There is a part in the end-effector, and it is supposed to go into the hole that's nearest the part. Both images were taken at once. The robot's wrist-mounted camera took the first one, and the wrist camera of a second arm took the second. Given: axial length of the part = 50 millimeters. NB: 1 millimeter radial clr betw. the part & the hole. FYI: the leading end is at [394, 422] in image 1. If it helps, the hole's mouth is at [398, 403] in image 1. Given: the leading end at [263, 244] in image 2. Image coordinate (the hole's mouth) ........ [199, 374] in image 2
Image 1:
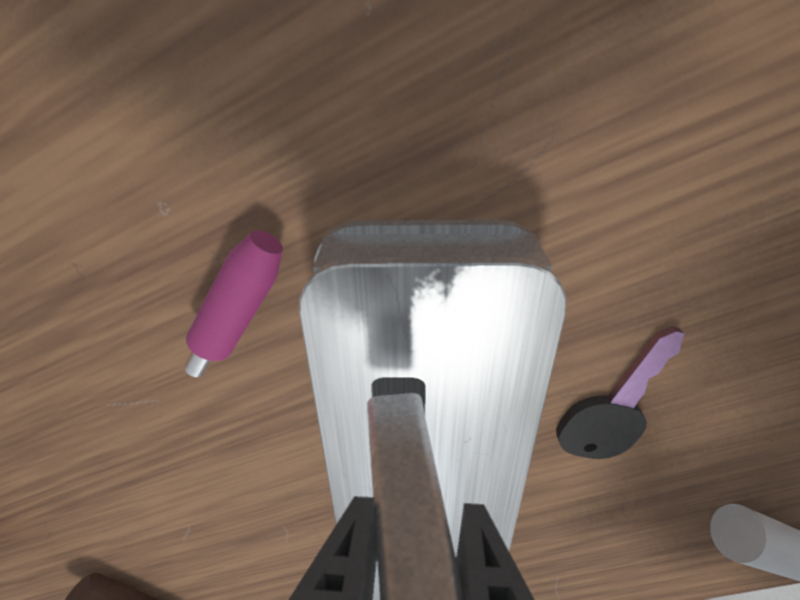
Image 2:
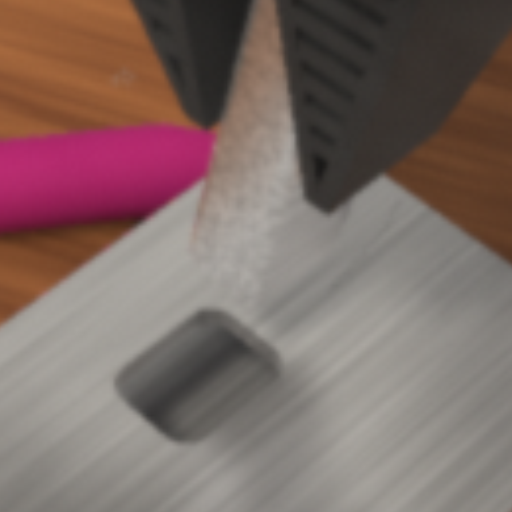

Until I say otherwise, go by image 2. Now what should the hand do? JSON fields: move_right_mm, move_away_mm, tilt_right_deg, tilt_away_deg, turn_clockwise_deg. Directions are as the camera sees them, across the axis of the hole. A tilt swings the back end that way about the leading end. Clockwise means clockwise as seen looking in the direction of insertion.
{"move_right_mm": -5.4, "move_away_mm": -7.1, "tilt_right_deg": -7, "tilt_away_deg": 3, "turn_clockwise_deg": -1}
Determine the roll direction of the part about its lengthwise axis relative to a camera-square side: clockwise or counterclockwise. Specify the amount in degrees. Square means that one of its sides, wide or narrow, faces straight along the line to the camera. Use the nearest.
Clockwise, 31°
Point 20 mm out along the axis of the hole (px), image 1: [396, 484]
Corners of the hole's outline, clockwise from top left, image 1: [370, 377], [426, 377], [425, 427], [373, 427]
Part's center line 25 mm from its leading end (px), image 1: [413, 556]
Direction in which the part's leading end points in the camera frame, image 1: [-0.11, -0.52, 0.84]
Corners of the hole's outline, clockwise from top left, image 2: [102, 383], [211, 299], [295, 365], [186, 454]
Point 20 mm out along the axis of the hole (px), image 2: [208, 247]
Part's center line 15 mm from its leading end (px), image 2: [291, 152]
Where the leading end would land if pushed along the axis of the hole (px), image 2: [255, 325]
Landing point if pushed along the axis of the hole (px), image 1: [396, 374]
